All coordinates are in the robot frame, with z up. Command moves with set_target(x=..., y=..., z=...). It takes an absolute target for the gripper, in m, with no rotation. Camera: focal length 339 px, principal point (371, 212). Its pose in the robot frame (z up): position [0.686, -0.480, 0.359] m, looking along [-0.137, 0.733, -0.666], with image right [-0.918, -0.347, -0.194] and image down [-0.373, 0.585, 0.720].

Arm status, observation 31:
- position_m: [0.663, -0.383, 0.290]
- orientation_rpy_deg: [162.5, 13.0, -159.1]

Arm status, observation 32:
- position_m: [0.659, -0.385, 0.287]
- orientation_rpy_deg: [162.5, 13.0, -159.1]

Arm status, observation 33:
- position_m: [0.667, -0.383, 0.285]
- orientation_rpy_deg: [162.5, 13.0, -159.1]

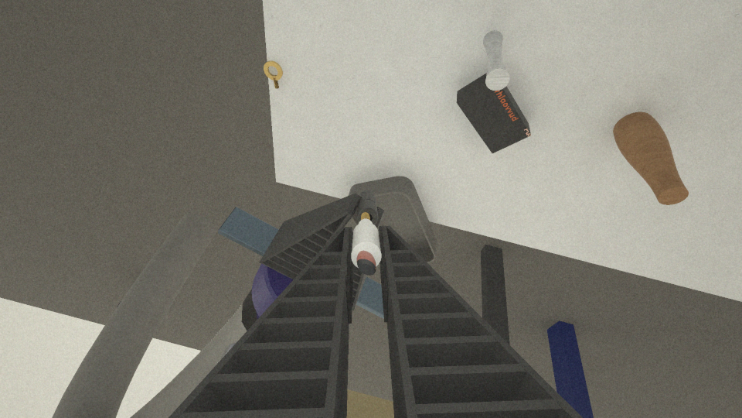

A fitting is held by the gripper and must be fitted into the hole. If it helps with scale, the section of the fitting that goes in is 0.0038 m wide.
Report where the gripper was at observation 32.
[0.659, -0.385, 0.287]
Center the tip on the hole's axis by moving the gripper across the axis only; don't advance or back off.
set_target(x=0.666, y=-0.383, z=0.285)
